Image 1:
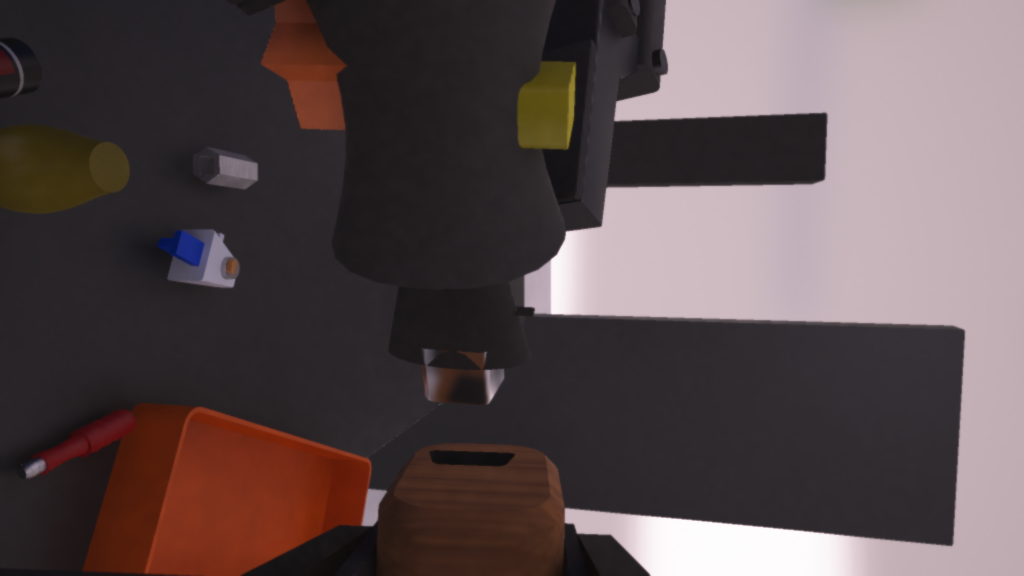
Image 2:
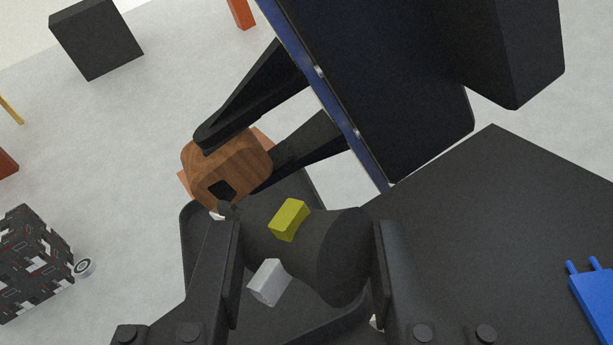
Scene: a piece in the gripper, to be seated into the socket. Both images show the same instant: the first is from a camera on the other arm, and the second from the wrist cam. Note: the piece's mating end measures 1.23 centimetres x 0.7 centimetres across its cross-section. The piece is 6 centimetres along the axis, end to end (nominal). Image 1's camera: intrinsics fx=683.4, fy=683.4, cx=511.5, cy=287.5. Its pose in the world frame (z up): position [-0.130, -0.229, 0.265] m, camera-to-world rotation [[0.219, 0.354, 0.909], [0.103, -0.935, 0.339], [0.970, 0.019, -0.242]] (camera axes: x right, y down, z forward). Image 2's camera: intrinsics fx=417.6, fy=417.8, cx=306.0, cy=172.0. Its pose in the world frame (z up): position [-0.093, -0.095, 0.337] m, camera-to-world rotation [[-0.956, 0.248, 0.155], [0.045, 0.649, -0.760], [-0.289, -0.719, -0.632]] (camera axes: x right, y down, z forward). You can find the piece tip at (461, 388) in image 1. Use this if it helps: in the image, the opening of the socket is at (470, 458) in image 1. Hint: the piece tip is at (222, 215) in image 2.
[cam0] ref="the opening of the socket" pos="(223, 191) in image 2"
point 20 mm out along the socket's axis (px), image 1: (474, 319)
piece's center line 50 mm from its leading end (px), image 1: (437, 46)
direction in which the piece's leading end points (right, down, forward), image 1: [0.01, 0.85, 0.53]
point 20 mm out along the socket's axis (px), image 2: (236, 221)
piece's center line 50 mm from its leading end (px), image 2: (321, 248)
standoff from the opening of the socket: 9.1 mm
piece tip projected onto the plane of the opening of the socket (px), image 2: (216, 202)
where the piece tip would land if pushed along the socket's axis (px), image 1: (459, 448)

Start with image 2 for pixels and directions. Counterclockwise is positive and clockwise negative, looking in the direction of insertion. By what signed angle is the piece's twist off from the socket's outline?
-7°

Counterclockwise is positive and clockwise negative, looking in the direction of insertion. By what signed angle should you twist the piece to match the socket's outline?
+7°

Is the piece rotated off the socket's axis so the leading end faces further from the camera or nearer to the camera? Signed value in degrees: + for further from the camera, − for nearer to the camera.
9

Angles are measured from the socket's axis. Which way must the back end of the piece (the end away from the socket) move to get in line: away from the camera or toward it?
Away from the camera

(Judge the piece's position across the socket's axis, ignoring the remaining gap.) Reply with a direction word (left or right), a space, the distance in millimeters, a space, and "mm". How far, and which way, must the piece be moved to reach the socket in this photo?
right 4.0 mm

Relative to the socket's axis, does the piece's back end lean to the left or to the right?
right

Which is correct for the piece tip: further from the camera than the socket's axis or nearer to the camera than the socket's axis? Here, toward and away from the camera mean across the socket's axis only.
further

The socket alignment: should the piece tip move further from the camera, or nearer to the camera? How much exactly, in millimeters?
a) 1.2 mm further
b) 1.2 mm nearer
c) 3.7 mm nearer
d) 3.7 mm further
c

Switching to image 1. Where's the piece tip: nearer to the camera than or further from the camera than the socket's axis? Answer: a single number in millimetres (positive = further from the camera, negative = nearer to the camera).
5.2

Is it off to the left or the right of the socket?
left

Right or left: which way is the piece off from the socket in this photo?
It's off to the left.
